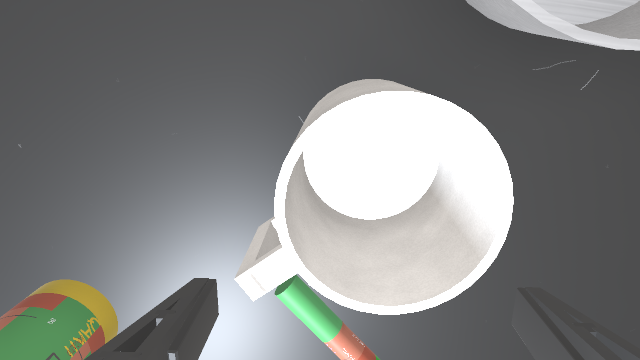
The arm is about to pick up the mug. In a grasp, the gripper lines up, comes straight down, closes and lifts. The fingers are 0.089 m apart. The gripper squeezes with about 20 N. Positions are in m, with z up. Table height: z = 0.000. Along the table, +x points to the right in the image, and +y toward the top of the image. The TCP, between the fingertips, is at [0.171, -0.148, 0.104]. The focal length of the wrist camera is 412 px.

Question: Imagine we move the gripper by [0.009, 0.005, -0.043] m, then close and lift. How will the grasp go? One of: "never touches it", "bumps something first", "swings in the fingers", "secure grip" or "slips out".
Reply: secure grip

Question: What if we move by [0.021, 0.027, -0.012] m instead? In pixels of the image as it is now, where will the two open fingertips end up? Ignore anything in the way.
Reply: [288, 201] and [578, 207]

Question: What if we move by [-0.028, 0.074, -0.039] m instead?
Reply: [154, 45] and [411, 47]

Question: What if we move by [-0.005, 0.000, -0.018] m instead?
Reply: [219, 267] and [477, 274]

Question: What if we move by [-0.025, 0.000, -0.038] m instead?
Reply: [183, 242] and [408, 248]
